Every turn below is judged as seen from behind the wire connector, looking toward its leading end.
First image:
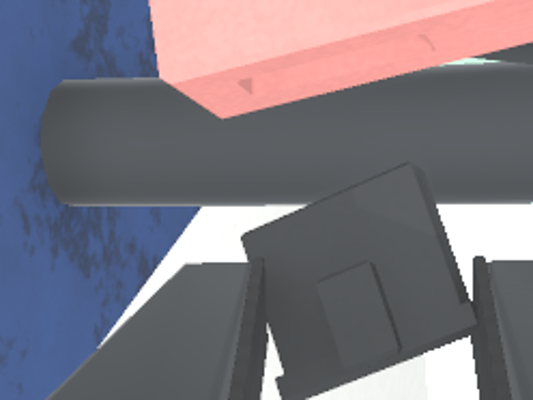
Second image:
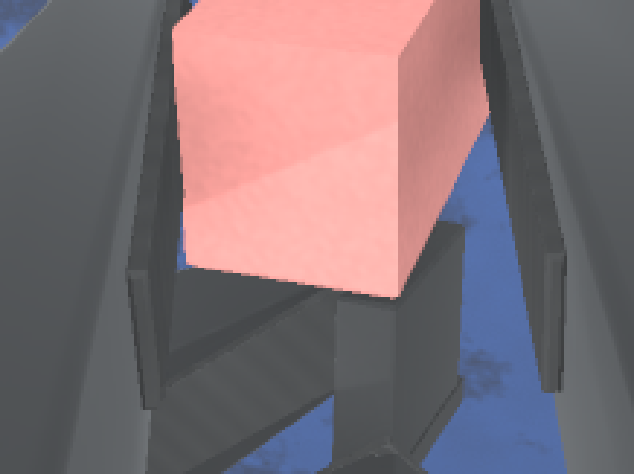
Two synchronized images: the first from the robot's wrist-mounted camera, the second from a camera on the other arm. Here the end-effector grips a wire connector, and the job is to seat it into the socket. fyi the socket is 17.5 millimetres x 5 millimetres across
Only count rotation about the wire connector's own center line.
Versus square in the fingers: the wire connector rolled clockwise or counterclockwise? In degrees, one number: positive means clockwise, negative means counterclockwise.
-20
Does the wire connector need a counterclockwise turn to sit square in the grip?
No
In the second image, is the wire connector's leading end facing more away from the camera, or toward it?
Toward
